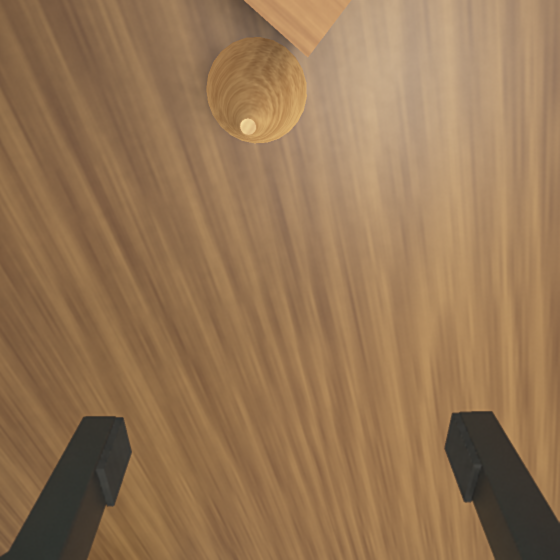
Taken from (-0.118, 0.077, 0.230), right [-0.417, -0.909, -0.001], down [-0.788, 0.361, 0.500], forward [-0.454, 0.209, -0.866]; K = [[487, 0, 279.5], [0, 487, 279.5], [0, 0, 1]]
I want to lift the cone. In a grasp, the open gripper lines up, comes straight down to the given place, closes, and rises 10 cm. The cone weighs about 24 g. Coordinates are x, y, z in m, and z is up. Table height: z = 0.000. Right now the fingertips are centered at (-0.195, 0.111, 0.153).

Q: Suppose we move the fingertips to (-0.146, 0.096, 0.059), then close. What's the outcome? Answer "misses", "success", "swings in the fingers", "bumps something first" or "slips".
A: success
